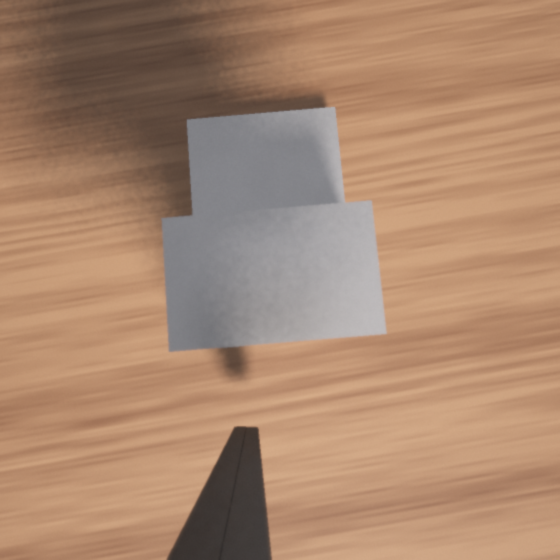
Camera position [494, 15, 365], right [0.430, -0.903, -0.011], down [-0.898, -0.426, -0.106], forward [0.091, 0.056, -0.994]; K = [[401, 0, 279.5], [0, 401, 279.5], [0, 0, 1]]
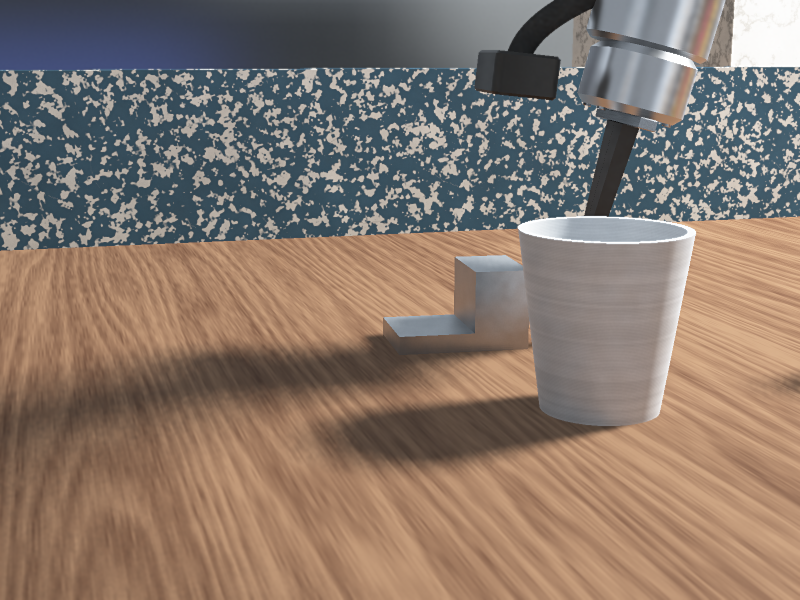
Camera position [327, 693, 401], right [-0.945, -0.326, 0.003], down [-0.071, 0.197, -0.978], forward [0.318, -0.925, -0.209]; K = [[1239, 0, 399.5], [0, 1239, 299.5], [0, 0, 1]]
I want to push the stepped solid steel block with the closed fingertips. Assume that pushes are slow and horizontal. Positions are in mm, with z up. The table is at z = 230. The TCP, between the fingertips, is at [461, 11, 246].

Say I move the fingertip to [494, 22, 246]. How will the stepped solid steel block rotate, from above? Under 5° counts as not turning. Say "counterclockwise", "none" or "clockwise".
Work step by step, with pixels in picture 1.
The push goes from [246, 434] to [264, 312].
In picture 1, it goes mostly up.
The center of mass is at [272, 256].
The push's line passes through the center of mass.
Pushing up, through the center of mass, slides it with almost no turn.
Answer: none

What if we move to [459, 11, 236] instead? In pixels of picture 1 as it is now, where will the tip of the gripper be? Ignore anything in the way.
[247, 431]

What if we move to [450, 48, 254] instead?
[104, 419]
